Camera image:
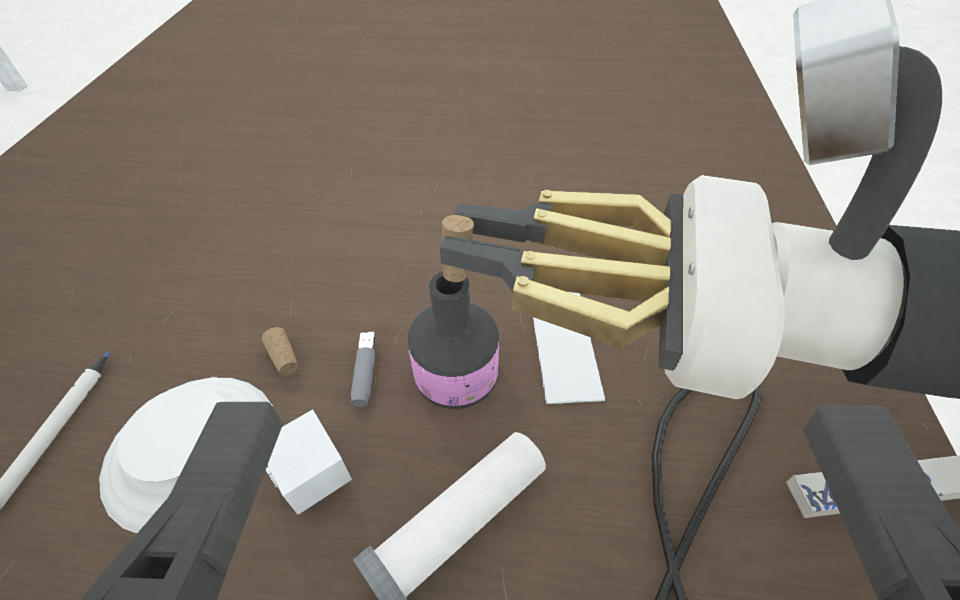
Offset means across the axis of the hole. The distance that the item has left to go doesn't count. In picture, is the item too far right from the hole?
Yes
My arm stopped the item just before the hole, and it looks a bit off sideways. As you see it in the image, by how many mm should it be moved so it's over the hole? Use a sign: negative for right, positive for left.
+3 mm
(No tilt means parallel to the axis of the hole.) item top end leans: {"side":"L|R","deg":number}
{"side":"R","deg":6}
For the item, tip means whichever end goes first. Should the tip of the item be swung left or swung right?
It should be swung right.
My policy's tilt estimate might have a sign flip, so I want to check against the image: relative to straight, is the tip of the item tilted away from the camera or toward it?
The tip is tilted toward the camera.
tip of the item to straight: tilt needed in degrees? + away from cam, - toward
+8°
